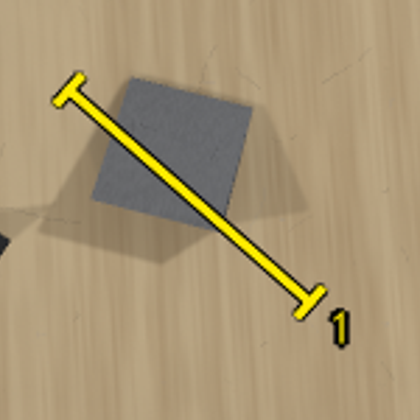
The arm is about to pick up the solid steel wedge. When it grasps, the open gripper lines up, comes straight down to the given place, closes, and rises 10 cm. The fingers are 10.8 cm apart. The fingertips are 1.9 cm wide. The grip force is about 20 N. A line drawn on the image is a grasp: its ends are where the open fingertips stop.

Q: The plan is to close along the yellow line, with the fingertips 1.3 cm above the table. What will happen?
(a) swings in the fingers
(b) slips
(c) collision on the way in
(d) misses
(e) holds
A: b
